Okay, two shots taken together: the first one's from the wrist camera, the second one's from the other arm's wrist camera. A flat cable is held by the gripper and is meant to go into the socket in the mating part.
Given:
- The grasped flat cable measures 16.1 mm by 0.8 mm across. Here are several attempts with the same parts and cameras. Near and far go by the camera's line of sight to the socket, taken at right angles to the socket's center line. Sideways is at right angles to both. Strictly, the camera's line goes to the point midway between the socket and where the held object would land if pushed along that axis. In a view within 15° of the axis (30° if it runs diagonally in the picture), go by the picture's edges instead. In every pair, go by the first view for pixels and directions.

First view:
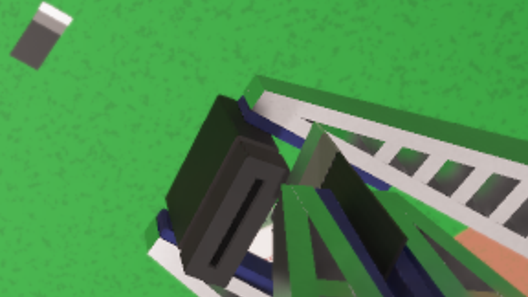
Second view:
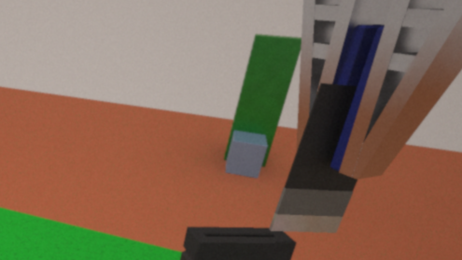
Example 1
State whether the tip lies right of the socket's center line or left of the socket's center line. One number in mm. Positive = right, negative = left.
+10.8
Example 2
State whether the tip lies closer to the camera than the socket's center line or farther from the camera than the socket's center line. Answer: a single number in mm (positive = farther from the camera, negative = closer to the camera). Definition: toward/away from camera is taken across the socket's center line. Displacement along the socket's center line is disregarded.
-6.8
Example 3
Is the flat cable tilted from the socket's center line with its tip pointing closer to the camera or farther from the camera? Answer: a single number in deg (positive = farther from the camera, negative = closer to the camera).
+3
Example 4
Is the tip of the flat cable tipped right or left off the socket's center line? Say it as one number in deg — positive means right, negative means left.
-1
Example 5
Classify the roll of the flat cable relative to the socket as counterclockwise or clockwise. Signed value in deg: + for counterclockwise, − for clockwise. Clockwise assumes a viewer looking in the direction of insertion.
+4
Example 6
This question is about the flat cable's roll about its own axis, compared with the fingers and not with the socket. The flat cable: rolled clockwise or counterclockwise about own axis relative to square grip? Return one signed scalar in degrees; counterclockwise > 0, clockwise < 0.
-13

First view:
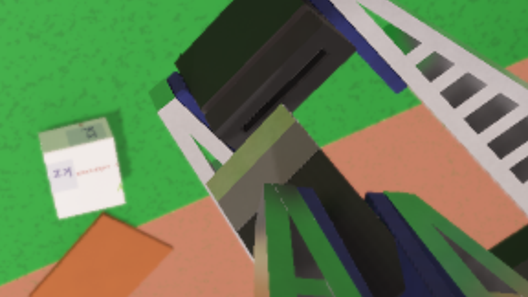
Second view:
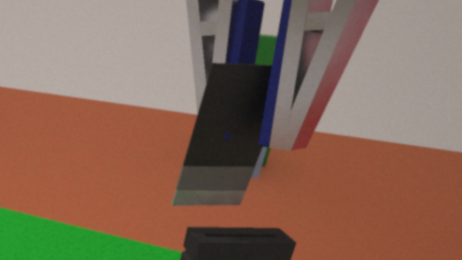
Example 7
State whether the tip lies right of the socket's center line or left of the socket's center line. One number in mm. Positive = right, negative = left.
-8.7
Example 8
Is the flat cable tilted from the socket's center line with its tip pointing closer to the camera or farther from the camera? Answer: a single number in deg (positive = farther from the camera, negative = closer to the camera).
-9
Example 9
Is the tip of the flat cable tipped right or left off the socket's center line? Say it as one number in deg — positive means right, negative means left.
-3
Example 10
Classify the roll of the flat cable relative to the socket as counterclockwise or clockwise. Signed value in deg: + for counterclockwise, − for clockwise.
+3
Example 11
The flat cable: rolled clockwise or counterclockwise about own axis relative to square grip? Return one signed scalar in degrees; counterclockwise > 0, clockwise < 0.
-33

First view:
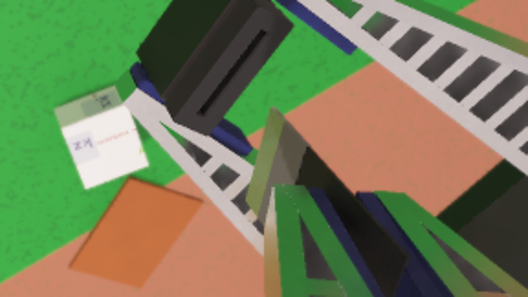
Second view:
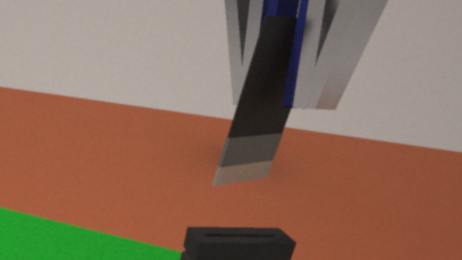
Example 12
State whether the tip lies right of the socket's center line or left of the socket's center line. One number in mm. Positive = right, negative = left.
-3.4
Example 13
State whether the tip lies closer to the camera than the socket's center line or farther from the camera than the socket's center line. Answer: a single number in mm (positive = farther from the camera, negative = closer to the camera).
+4.0
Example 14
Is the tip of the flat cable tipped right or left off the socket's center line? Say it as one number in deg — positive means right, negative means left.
-3
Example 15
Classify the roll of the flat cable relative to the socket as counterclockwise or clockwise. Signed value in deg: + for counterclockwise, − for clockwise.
+24
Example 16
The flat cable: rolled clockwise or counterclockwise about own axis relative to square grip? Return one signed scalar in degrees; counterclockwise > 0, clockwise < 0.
-2

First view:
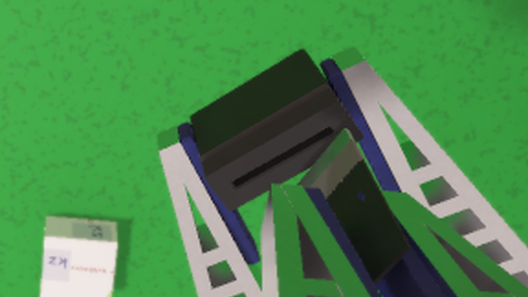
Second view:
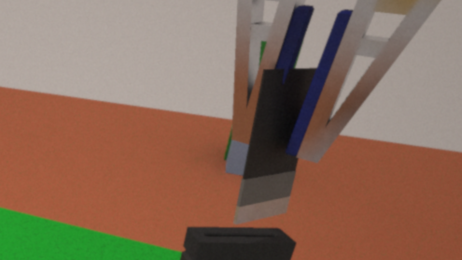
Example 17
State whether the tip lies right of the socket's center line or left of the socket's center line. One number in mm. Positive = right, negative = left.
+2.8
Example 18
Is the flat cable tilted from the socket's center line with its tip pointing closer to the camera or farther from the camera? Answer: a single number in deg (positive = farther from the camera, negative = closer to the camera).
+4
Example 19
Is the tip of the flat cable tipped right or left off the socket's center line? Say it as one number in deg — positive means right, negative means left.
+2
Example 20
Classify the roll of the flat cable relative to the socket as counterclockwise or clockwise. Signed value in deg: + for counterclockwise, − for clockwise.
+23
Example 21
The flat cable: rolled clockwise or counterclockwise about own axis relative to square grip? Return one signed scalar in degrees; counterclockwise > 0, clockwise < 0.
-27

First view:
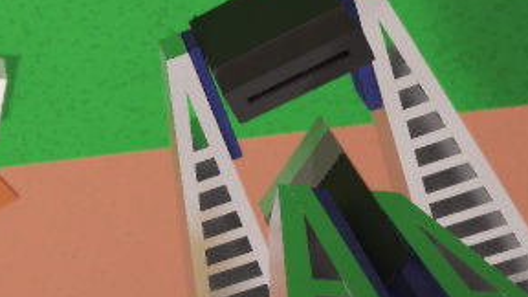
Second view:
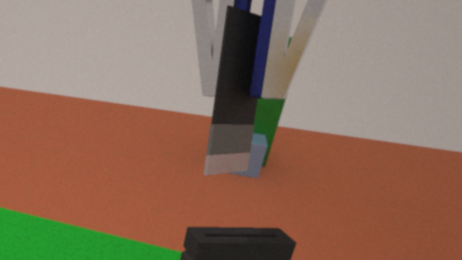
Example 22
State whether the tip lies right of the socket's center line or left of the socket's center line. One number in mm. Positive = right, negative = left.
-7.0
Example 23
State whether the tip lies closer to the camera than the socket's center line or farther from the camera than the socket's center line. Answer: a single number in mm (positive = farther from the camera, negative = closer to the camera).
+0.2
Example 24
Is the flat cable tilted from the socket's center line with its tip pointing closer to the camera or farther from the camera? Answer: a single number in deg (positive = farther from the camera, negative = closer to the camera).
+12
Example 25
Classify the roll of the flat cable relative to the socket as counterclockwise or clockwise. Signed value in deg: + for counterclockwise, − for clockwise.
+34
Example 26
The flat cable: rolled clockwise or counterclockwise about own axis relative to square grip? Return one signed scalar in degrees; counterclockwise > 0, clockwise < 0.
-21

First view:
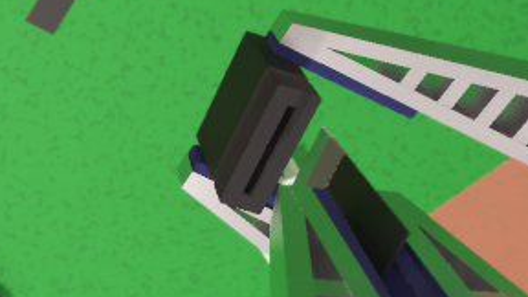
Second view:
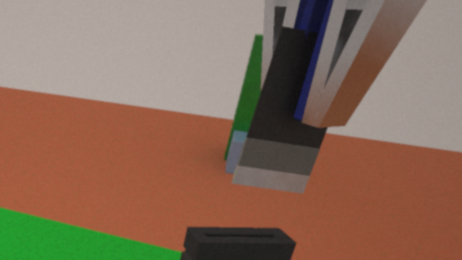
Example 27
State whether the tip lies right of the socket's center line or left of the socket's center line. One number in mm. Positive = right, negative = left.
+2.3
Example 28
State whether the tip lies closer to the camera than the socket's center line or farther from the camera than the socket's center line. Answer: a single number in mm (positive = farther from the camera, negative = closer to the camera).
-1.8
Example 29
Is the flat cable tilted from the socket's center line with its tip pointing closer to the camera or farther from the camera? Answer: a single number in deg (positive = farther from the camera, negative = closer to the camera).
+8
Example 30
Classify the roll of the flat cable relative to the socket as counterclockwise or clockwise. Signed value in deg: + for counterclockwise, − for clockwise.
-2
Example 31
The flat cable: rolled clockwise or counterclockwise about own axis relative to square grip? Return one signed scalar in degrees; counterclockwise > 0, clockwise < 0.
-17
